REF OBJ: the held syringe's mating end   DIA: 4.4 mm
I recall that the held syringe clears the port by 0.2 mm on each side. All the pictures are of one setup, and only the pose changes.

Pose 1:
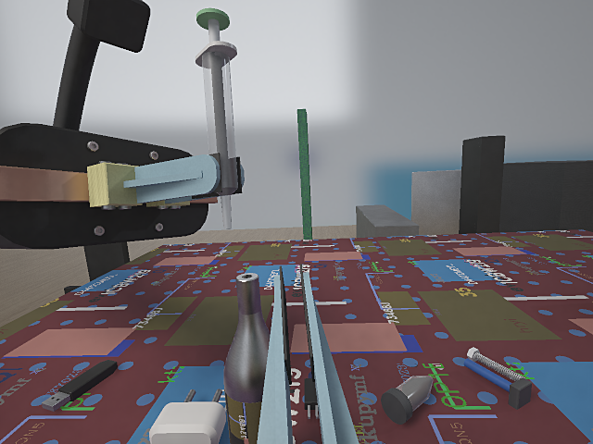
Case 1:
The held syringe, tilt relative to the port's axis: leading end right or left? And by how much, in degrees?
1.2 degrees left
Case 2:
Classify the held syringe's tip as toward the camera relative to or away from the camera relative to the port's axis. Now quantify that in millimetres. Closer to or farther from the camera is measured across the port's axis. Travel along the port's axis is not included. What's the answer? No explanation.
3.8 mm away
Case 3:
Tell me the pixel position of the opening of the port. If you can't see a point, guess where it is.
(247, 276)
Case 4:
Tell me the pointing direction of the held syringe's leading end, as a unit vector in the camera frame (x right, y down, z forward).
[0.06, 1.00, 0.05]
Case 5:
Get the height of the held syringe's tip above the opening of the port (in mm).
21.6

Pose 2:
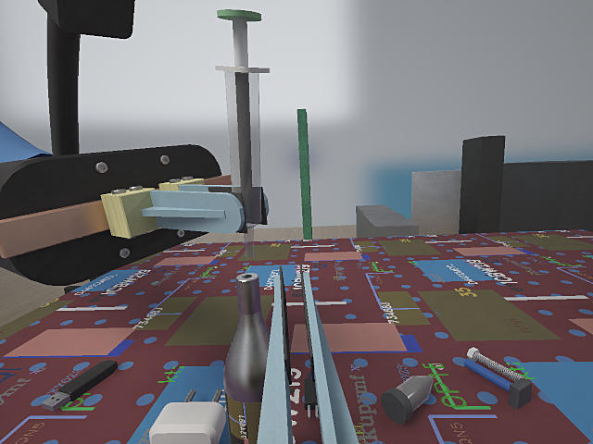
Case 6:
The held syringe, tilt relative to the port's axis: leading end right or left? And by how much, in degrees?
1.9 degrees left
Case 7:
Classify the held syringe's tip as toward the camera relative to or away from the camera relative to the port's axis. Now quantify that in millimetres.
0.8 mm away
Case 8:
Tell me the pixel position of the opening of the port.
(247, 276)
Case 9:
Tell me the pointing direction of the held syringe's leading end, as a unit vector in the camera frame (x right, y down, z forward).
[-0.04, 0.89, 0.45]
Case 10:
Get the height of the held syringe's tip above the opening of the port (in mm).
9.0

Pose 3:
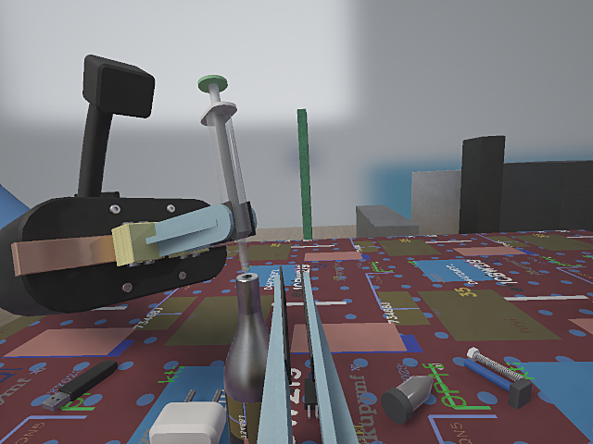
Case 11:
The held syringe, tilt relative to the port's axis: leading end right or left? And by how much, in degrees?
5.2 degrees right
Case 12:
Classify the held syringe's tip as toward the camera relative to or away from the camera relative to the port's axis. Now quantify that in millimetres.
3.0 mm away
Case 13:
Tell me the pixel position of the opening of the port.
(247, 276)
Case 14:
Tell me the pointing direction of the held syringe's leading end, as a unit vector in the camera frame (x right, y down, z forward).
[0.19, 0.98, -0.06]
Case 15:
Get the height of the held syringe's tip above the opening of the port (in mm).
1.3

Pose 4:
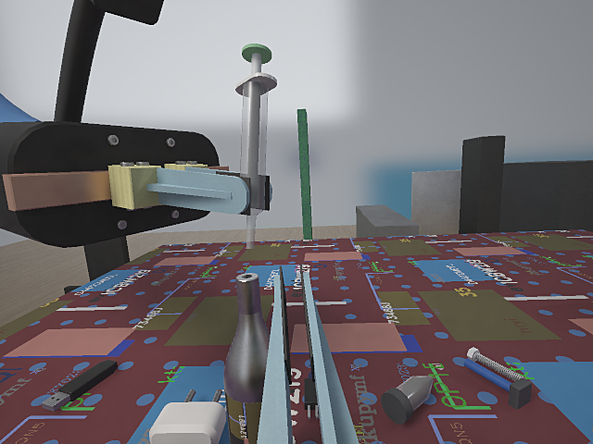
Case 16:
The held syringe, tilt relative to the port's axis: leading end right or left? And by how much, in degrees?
6.7 degrees left
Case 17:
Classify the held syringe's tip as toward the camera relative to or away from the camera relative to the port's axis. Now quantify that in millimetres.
1.8 mm away
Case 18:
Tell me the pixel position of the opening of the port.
(247, 276)
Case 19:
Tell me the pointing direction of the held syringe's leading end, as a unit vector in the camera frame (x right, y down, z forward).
[-0.03, 1.00, -0.05]
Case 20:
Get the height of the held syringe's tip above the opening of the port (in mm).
12.1

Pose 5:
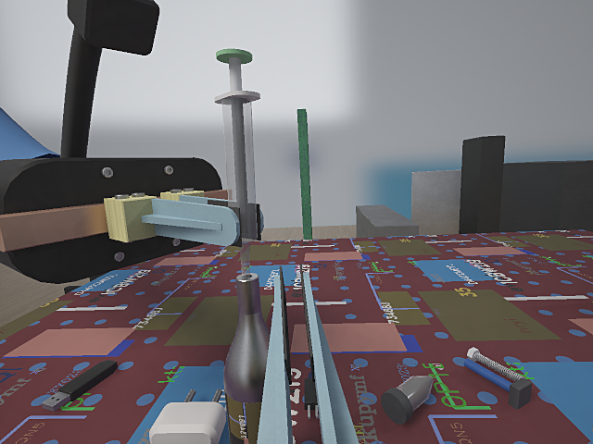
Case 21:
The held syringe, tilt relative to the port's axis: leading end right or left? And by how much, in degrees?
1.8 degrees left
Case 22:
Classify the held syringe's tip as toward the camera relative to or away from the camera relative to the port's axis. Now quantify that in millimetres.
1.1 mm toward
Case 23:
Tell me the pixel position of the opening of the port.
(247, 276)
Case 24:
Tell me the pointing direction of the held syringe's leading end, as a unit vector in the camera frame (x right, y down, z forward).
[0.01, 0.98, 0.21]
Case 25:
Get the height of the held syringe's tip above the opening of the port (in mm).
0.2

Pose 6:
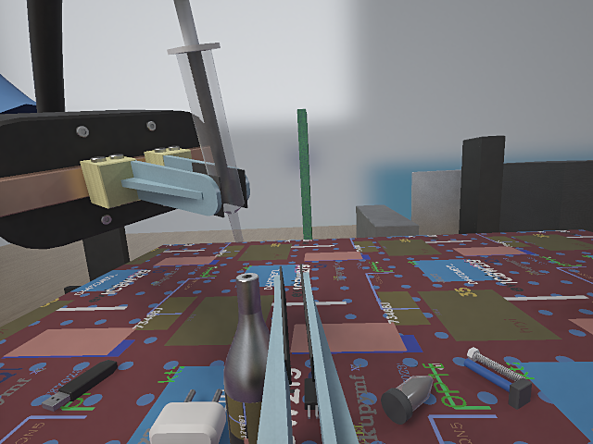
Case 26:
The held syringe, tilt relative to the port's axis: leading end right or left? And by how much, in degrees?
7.0 degrees right
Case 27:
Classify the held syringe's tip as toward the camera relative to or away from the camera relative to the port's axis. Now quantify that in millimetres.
2.1 mm away
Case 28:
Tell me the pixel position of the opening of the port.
(247, 276)
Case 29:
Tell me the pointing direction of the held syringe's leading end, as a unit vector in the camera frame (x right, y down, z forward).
[0.10, 0.86, 0.50]
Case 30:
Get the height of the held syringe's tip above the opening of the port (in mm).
16.0

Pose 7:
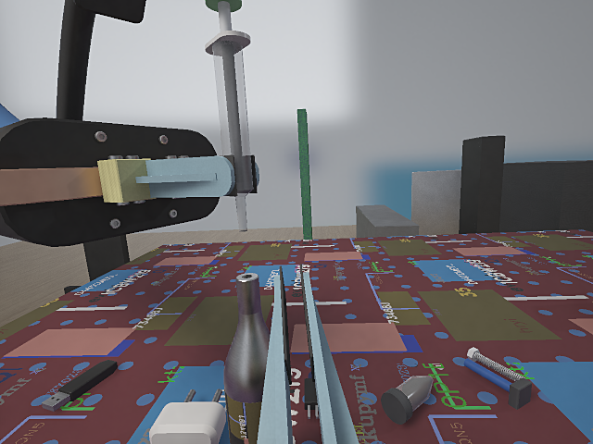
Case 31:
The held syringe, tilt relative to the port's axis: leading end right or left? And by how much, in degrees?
0.0 degrees
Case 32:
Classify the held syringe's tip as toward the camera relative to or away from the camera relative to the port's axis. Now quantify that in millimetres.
0.0 mm
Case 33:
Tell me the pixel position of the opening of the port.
(247, 276)
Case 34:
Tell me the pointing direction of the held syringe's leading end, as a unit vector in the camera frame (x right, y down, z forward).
[0.05, 0.98, 0.18]
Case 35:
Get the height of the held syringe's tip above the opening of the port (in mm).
20.9

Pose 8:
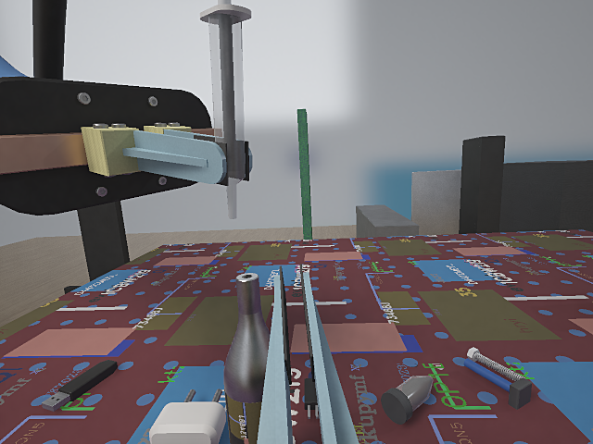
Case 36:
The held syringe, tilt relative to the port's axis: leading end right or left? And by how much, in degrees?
3.0 degrees left
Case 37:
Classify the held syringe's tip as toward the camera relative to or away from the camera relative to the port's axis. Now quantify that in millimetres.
1.0 mm away
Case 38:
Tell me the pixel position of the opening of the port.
(247, 276)
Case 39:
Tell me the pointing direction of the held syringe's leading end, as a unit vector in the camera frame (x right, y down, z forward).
[-0.04, 0.94, 0.35]
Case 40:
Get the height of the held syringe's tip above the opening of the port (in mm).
26.8
